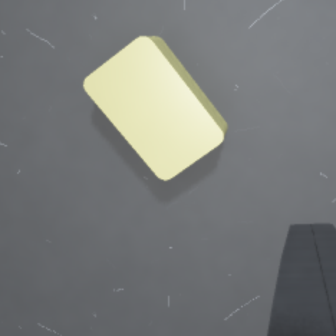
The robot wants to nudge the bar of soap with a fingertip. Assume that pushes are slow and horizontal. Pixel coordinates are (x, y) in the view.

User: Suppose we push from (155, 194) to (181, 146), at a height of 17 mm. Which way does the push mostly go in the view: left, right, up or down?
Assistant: up

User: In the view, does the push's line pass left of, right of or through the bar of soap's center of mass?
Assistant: Right of it

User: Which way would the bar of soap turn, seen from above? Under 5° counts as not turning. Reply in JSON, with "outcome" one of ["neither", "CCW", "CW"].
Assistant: {"outcome": "CCW"}
